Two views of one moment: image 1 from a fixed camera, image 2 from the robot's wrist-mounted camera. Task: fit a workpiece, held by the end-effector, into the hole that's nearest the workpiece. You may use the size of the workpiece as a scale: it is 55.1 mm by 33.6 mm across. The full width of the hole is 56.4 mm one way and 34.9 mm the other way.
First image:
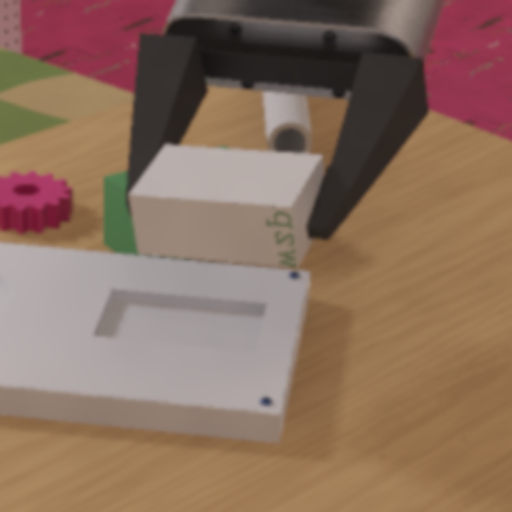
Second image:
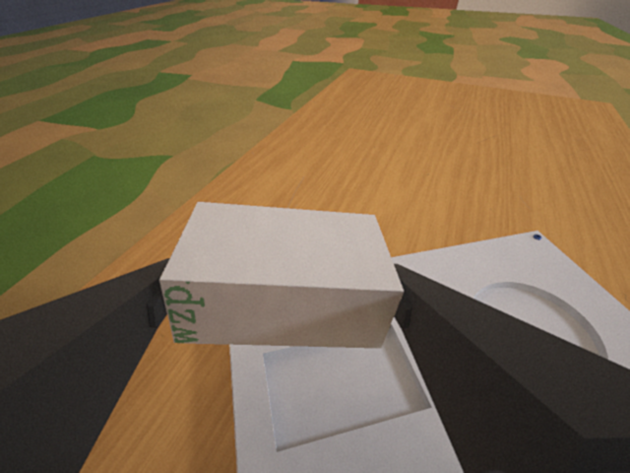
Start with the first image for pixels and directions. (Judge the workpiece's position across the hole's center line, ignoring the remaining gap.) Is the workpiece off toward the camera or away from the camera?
toward the camera
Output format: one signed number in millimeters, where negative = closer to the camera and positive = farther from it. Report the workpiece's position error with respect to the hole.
-14.3
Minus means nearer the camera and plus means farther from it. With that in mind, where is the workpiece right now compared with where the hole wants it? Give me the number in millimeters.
-14.3 mm
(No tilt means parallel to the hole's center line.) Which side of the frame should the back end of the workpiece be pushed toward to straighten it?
Right
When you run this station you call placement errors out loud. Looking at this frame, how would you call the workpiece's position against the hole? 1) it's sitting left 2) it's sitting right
2
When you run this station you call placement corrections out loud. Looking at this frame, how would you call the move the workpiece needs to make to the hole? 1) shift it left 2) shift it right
1
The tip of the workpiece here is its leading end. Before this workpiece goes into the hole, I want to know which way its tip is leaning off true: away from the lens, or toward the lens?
Away from the lens
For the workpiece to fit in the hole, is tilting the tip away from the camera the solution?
No
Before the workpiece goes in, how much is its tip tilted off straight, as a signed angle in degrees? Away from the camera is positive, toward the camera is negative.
+4°
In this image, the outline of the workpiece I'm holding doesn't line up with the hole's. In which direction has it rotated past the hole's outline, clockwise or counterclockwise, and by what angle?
Clockwise, 12°.
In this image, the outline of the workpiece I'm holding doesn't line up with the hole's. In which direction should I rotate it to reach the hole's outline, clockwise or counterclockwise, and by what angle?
Counterclockwise, 12°.
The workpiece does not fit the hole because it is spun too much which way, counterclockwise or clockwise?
clockwise
